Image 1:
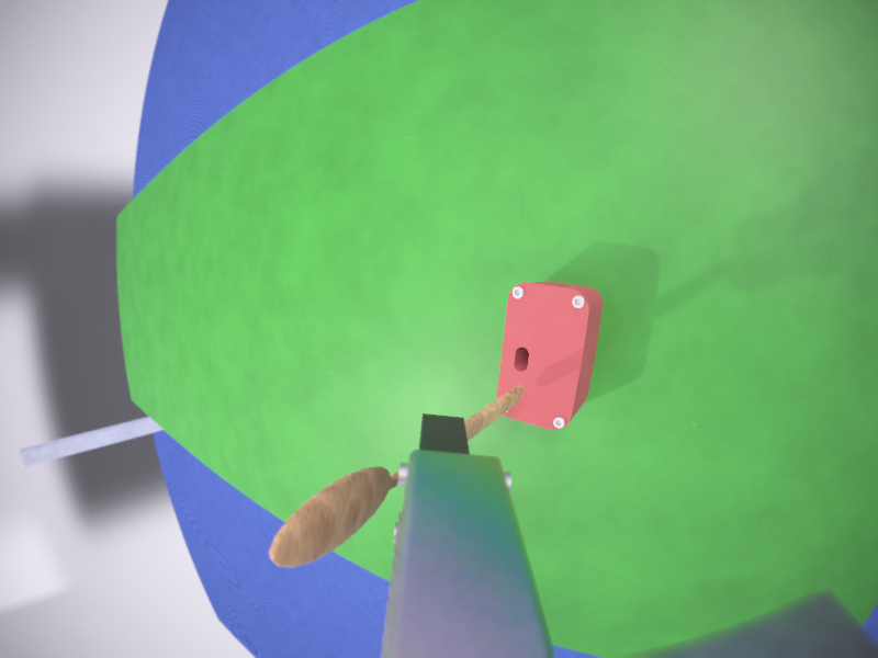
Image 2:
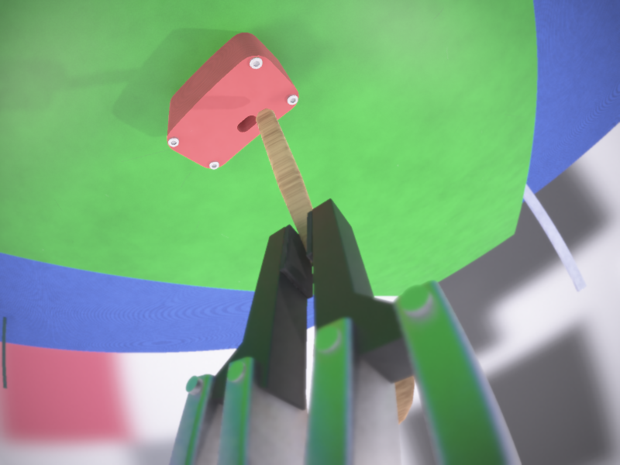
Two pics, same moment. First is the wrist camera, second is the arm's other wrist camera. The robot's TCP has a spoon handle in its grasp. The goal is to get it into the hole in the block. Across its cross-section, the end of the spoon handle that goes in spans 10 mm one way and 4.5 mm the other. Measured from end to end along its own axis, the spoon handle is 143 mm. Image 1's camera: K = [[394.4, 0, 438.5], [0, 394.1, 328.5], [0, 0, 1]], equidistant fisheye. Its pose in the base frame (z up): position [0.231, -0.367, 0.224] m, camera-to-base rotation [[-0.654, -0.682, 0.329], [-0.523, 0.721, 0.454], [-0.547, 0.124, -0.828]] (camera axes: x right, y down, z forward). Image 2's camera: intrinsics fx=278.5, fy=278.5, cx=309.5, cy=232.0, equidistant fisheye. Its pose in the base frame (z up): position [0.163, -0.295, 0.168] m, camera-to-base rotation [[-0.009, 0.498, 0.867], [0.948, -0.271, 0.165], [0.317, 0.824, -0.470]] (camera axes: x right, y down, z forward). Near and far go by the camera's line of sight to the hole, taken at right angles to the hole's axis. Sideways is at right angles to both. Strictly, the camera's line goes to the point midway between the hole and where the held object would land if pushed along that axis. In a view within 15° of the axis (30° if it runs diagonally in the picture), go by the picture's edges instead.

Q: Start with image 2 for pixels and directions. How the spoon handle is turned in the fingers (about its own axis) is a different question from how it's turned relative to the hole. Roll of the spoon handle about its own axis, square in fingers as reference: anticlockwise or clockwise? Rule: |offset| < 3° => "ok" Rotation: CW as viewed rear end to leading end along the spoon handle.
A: Clockwise
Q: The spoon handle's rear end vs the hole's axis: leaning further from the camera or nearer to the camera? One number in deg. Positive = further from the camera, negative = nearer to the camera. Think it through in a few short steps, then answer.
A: If it were straight, the spoon handle would be seen about 35° from end-on
It's seen about 35° from end-on
Its rear end leans 35 - 35 = 0°
Answer: 0
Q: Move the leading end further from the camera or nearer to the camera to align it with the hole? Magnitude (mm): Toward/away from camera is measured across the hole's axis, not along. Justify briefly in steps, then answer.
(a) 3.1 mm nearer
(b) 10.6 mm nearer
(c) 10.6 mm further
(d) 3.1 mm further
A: Image 2: leading end at (263, 112), hole at (247, 123)
Image 1: leading end at (520, 391), hole at (521, 359)
Let g be the gap along the axis, d the offset away from image 2's camera, and s the offset to the right in image 2
s ≈ 10.0 mm
In image 2 it looks -3.6 mm out along the axis: 0.6 g + 0.8 d - 0.04 s = -3.6
In image 1 it looks 13.9 mm across the axis (down is positive): -0.9 d + 0.44 s = 13.9
Solving: g = 8.7 mm, d = -10.6 mm
Answer: c
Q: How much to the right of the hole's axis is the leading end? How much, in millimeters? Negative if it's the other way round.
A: 10.0
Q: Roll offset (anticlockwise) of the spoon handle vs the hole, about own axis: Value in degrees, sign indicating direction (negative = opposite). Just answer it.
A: -13
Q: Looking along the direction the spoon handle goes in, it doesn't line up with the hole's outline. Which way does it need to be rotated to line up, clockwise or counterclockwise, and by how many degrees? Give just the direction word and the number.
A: counterclockwise 13
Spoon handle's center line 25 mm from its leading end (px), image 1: (500, 406)
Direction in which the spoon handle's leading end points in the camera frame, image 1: [0.54, -0.13, 0.83]
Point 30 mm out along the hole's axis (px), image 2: (257, 159)
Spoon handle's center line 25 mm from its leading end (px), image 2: (274, 141)
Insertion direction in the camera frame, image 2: [-0.32, -0.82, 0.47]
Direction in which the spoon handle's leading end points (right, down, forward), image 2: [-0.32, -0.82, 0.48]
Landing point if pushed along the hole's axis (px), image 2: (260, 103)
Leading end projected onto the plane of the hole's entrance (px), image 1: (526, 386)
